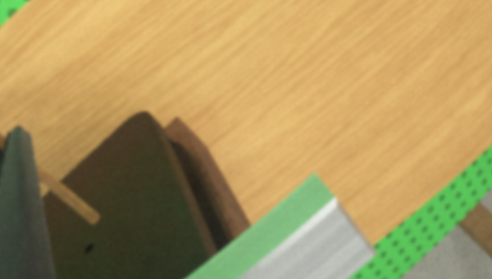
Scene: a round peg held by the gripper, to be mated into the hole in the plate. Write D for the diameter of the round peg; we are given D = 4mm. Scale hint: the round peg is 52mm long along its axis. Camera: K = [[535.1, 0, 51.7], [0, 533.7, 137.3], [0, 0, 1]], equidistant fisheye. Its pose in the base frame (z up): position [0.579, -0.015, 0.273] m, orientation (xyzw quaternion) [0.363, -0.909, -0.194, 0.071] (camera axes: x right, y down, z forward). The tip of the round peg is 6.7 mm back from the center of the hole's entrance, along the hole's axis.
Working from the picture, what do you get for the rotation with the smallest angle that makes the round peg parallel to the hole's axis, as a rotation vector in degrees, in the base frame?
[0, 0, 0]
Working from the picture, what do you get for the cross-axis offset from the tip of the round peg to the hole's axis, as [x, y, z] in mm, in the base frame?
[0.0, 10.0, 0.5]
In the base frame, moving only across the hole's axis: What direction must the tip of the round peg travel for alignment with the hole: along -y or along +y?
+y
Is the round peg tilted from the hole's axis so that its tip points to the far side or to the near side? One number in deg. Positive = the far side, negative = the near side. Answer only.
0
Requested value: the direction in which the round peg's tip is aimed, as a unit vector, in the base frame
[-1.00, 0.00, 0.00]
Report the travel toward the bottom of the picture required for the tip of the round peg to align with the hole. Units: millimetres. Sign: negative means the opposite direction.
9.3
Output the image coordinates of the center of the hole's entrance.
(88, 247)
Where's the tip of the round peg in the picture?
(95, 219)
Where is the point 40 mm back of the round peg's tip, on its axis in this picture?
(9, 147)
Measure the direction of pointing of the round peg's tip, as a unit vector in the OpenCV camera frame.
[0.73, 0.63, 0.27]
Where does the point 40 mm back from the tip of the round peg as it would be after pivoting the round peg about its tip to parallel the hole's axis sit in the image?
(9, 147)
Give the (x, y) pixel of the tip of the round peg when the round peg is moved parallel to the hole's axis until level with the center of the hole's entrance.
(108, 230)
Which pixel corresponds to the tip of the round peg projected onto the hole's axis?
(75, 237)
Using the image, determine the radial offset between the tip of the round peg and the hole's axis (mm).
10.0 mm
